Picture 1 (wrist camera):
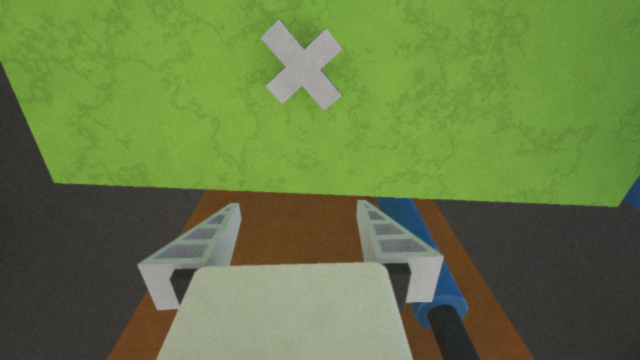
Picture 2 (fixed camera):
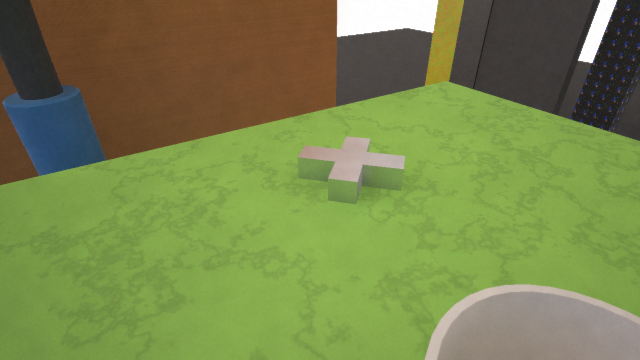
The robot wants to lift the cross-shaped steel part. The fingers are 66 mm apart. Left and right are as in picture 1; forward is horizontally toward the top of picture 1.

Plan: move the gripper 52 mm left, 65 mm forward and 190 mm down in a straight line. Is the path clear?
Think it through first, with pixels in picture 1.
Path of the gripper's tip: (298, 209) to (252, 46)
Height above the table: 203 mm to 13 mm
After 199 mm, a finger hits the cross-shaped steel part at (286, 44).
Answer: No.
